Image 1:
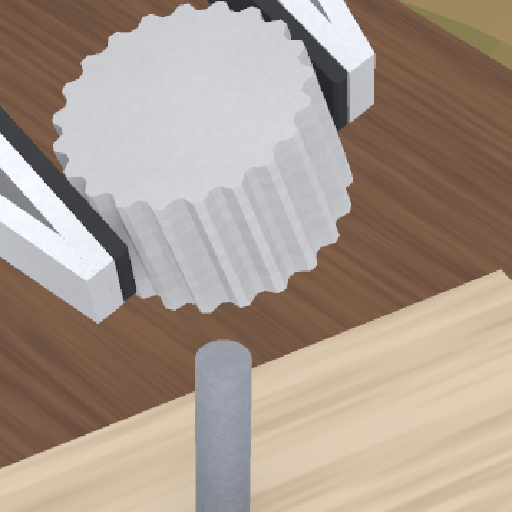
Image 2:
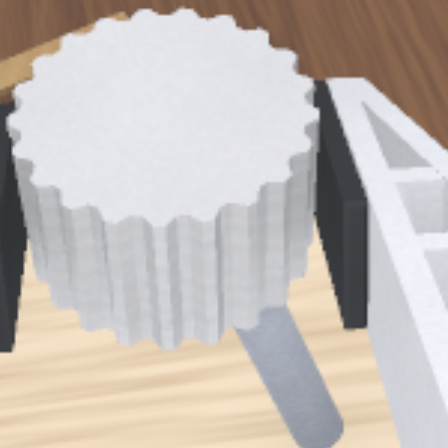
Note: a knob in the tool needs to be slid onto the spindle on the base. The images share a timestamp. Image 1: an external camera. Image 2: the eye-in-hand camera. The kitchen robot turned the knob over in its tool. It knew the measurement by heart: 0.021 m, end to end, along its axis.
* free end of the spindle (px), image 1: (223, 360)
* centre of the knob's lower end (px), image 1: (227, 207)
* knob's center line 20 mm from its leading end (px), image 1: (183, 106)
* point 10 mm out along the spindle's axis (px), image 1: (223, 306)
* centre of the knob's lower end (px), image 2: (170, 234)
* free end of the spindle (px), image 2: (255, 307)
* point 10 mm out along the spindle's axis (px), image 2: (231, 259)
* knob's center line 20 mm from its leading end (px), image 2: (162, 114)
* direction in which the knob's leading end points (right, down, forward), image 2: [0.06, 0.68, 0.73]
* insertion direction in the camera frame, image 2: [0.36, 0.66, 0.66]
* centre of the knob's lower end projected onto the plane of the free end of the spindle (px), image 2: (229, 342)
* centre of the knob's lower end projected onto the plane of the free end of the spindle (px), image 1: (226, 328)
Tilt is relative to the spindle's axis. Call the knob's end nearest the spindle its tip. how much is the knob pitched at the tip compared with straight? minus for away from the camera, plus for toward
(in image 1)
-8°
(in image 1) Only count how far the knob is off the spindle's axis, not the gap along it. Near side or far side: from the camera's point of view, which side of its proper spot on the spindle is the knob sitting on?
Far side
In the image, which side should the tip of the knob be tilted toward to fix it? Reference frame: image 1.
Left
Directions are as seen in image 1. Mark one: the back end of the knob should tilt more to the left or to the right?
right
